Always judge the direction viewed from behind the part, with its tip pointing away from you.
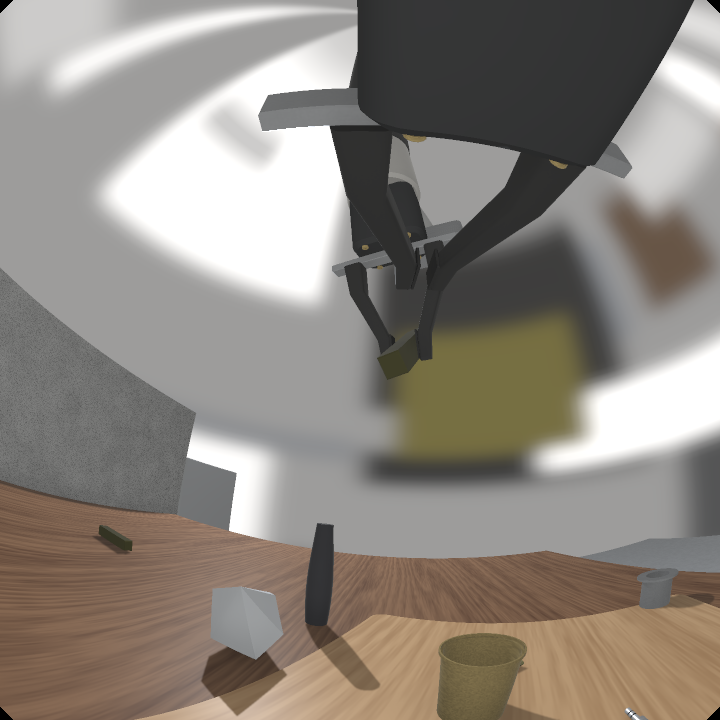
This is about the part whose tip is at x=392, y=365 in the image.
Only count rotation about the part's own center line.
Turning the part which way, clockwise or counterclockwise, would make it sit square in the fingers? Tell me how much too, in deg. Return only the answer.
Counterclockwise, 11°
